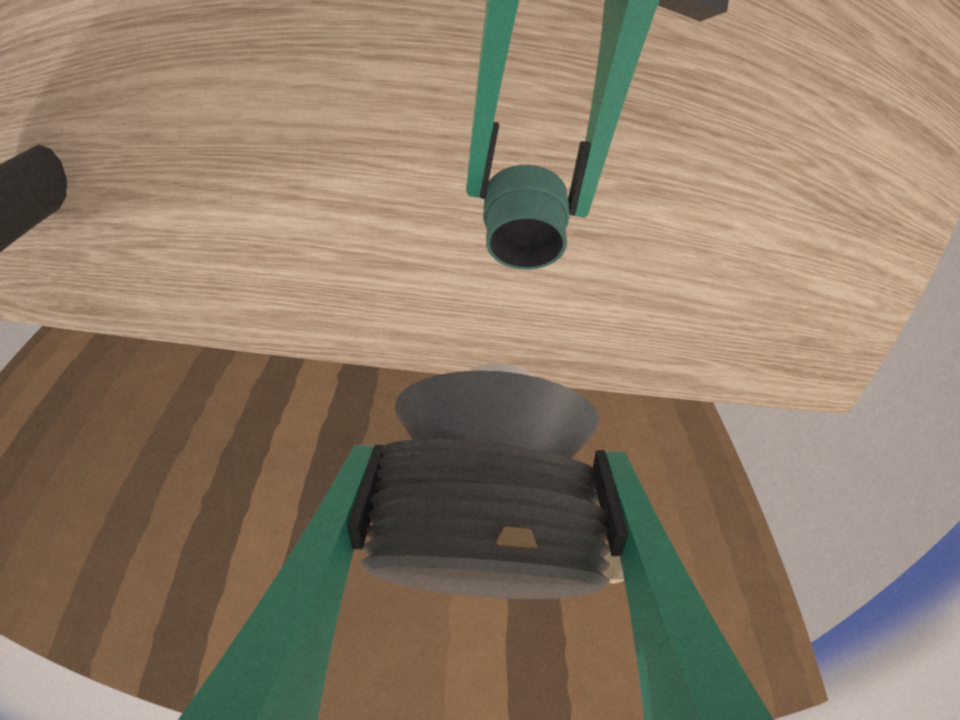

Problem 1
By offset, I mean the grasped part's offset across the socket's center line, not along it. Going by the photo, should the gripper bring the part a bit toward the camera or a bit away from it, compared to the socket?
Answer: A bit away from the camera, 12.5 mm.

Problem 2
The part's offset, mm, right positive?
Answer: -6.7 mm

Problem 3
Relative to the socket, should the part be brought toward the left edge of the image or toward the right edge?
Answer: It should be brought toward the right edge.

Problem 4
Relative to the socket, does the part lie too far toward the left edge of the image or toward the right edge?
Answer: It lies too far toward the left edge.

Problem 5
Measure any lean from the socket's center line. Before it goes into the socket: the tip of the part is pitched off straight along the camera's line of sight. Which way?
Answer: Away from the lens
